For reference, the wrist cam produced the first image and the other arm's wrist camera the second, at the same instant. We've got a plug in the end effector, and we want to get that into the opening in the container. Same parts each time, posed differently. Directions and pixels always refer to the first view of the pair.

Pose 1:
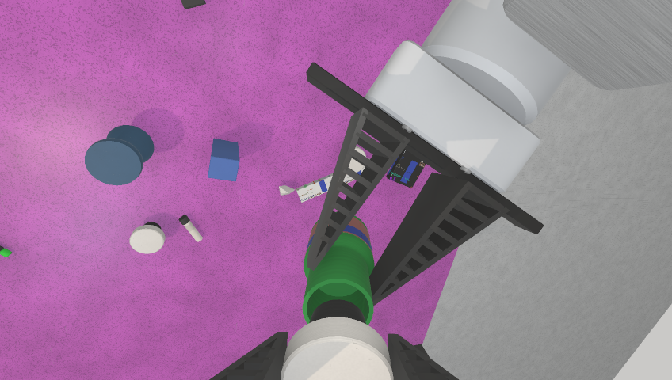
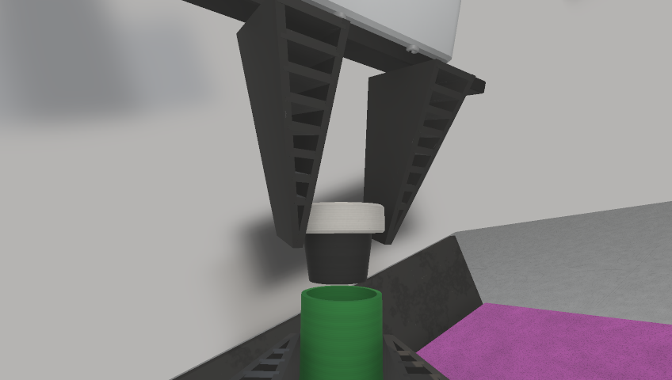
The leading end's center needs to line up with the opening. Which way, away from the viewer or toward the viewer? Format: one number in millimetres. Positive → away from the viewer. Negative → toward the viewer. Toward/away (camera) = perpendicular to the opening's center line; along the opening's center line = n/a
-3

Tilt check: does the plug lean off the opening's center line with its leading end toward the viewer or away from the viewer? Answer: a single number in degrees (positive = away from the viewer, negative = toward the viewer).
-1

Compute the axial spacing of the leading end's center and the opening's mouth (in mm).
5

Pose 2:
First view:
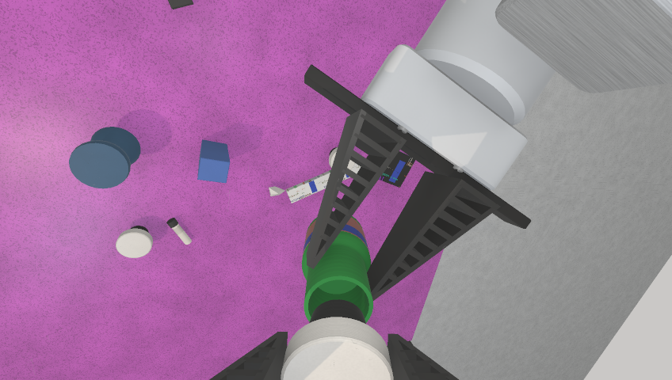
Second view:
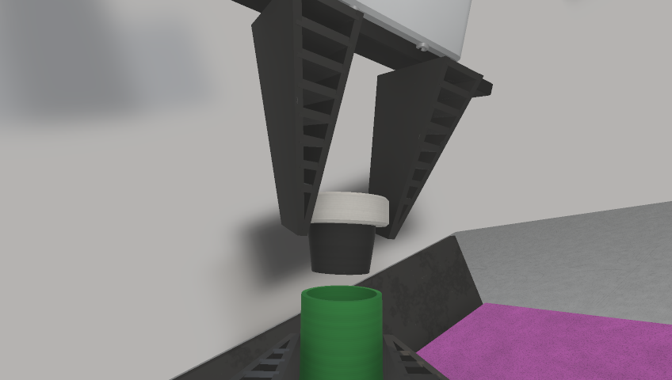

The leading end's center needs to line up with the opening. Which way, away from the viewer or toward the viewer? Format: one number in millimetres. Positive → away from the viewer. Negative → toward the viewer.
-2

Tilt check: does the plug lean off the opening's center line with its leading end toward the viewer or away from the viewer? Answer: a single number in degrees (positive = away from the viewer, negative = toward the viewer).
-1

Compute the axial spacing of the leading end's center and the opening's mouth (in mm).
8

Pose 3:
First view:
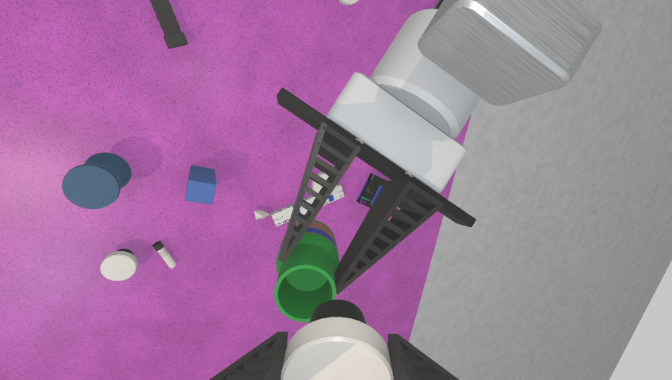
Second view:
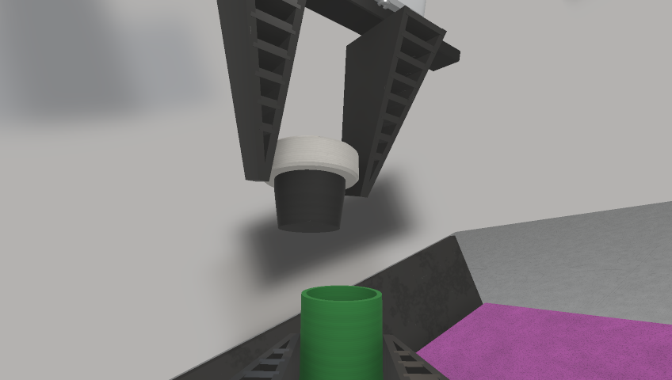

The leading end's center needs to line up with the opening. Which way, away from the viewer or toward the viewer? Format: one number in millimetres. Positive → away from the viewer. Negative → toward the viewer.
0

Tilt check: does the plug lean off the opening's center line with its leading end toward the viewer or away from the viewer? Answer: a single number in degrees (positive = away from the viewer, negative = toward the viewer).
-7

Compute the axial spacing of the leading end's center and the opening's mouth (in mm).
25
